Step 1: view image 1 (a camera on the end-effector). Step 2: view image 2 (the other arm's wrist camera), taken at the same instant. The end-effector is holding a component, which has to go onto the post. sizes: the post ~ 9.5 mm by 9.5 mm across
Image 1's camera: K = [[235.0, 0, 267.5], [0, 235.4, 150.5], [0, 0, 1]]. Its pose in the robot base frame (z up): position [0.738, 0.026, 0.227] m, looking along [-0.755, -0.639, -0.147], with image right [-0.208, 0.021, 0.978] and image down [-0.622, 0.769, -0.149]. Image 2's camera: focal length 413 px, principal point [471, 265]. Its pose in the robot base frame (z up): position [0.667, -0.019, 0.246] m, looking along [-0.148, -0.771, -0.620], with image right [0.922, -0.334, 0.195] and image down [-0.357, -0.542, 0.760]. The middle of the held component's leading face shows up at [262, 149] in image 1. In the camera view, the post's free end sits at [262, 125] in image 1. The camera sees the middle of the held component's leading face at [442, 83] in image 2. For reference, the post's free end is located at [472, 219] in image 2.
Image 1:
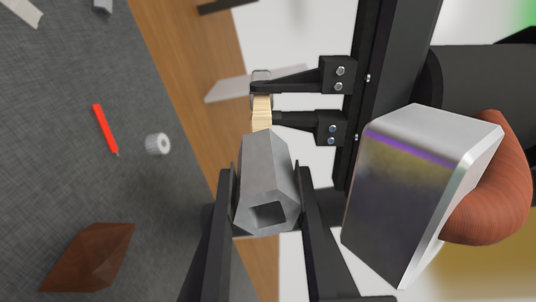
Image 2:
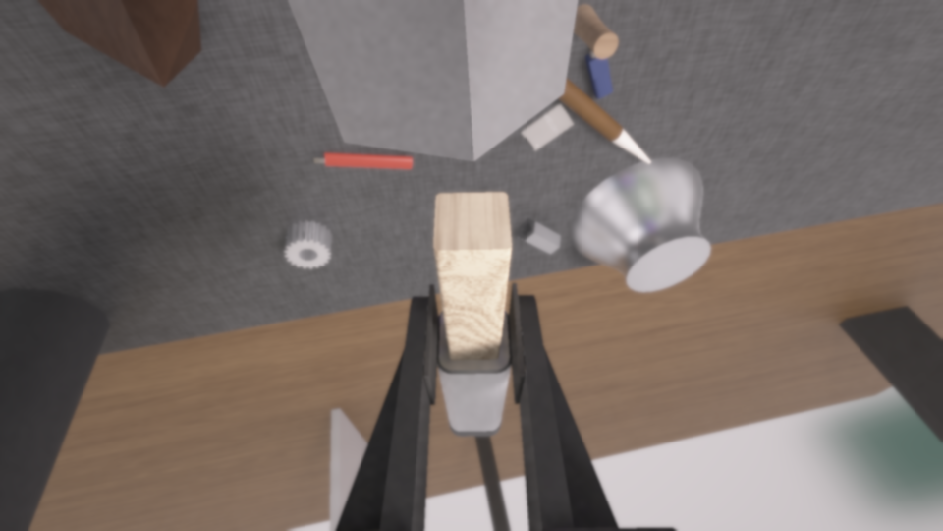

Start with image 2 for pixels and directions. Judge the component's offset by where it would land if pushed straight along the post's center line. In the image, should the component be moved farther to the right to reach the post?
Yes
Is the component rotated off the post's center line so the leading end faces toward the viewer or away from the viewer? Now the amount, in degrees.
away, 2 degrees
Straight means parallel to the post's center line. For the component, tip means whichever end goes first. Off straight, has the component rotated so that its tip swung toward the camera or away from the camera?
Away from the camera
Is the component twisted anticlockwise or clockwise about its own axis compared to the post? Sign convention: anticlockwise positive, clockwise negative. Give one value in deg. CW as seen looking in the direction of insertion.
14
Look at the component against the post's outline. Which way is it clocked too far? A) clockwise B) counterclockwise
B
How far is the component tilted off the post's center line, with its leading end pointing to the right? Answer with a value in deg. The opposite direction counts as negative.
3
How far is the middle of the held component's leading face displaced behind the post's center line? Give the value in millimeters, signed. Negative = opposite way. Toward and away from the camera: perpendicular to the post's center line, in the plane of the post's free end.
0.2
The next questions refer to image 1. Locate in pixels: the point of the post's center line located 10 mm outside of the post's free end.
[262, 135]
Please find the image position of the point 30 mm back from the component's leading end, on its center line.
[266, 202]
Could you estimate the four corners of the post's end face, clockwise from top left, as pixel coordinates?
[251, 116], [271, 116], [271, 134], [252, 134]
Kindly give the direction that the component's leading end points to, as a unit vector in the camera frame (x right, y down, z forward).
[-0.06, -0.56, 0.83]
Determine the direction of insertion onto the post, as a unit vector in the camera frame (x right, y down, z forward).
[-0.03, -0.52, 0.85]
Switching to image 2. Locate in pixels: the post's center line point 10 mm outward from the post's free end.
[471, 158]
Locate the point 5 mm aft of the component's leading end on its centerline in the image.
[435, 26]
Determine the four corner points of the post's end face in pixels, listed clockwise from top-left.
[436, 193], [507, 192], [512, 249], [433, 250]
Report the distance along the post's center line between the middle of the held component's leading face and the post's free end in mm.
18.6 mm
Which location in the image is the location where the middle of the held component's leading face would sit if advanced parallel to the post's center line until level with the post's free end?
[452, 219]
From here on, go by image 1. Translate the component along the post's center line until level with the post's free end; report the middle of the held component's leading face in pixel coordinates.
[261, 130]
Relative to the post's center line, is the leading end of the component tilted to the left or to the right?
left
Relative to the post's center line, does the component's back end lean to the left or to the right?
right
